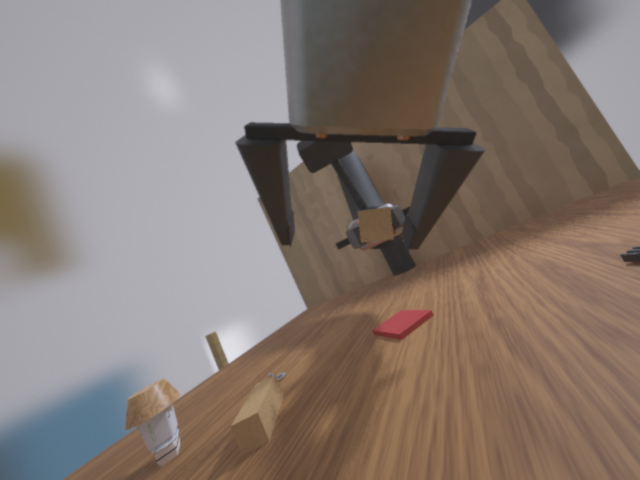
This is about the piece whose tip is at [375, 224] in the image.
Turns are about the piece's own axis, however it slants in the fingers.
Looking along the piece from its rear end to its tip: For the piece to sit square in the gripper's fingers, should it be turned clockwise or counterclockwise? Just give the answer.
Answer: clockwise
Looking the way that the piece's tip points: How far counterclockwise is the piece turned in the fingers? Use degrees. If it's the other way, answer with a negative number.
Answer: 20
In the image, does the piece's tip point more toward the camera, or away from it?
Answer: toward
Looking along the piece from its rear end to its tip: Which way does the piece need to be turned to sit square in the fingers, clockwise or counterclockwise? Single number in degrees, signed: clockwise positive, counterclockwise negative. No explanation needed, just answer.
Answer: 20
